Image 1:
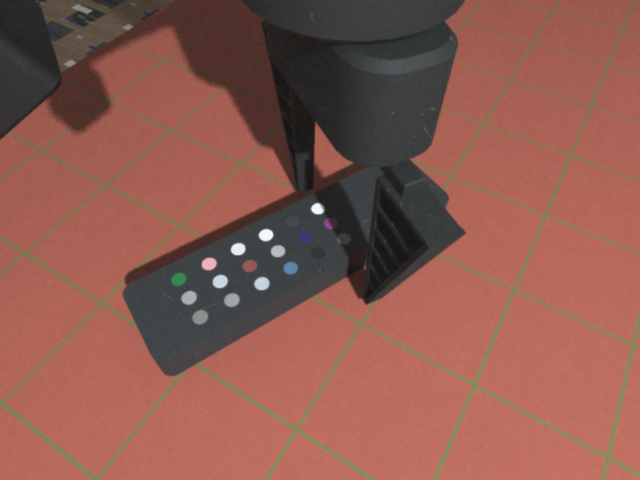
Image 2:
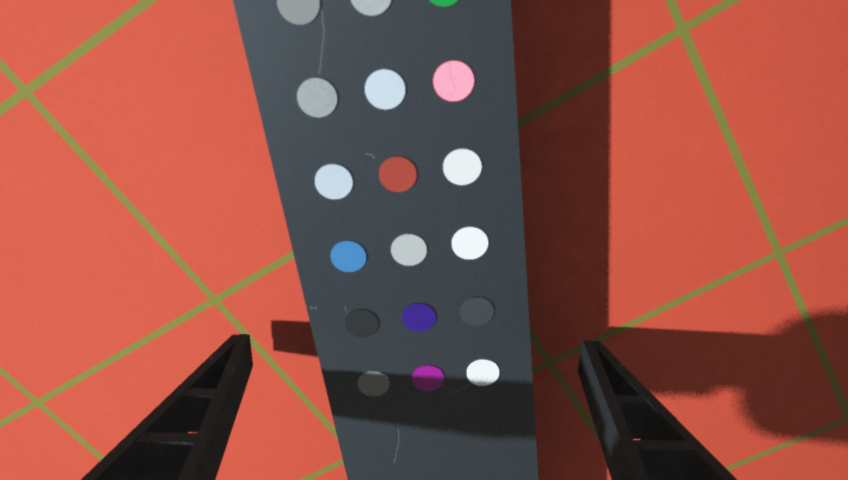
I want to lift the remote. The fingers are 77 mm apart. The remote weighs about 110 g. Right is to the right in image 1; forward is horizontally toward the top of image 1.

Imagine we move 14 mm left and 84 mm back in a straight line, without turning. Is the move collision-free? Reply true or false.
false
